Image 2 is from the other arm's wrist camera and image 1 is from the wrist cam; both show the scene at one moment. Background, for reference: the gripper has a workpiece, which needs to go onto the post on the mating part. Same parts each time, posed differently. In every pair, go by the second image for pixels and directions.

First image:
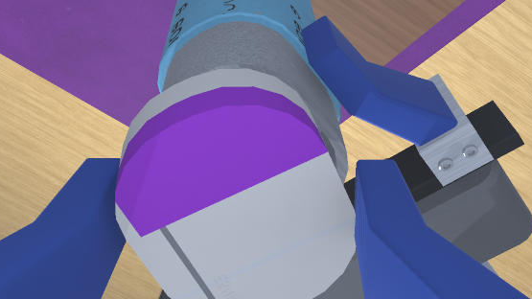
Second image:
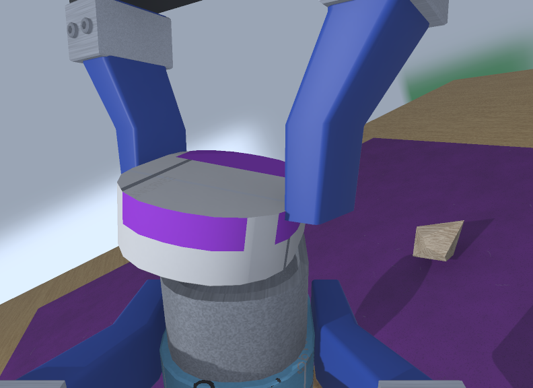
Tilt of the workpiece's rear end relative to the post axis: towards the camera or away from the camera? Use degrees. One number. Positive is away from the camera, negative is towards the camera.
-2
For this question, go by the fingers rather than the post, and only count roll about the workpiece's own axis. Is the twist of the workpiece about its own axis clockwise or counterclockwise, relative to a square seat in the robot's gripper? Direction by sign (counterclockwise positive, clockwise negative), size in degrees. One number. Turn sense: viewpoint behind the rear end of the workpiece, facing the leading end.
22
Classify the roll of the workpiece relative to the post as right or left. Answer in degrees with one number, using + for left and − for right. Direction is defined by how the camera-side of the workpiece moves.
13

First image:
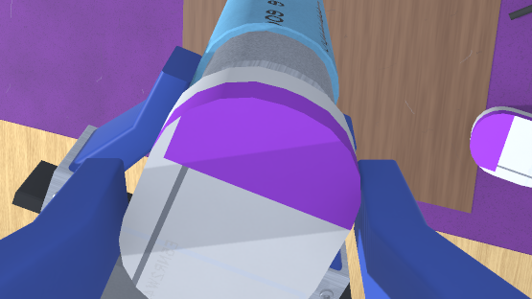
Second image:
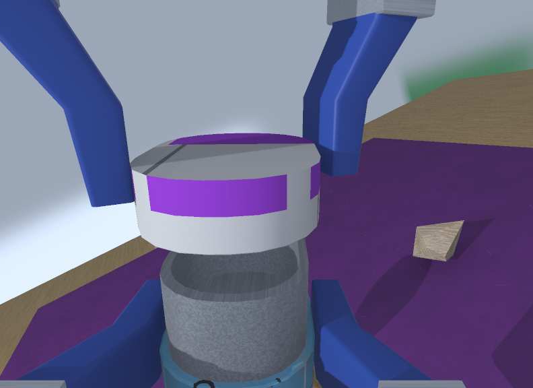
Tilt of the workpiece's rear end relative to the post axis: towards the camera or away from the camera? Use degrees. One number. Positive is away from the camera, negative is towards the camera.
0
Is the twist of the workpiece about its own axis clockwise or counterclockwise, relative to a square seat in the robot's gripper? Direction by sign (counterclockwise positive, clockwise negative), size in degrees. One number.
-24
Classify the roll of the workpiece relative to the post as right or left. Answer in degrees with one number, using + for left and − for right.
0

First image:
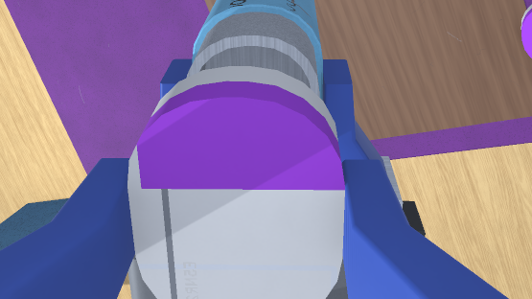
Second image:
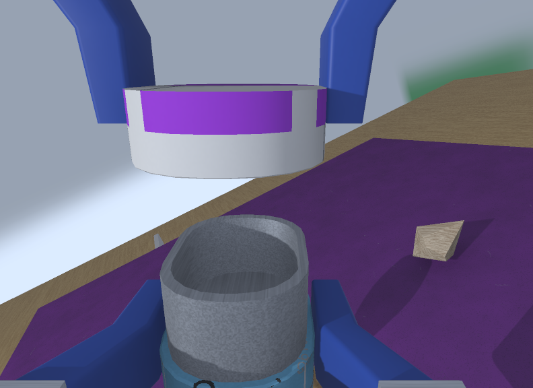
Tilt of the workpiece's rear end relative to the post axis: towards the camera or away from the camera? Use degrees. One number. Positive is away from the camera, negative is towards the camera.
0
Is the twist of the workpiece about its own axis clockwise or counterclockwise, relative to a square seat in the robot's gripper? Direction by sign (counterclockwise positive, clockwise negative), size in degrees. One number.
0
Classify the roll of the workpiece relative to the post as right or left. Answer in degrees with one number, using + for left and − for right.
0
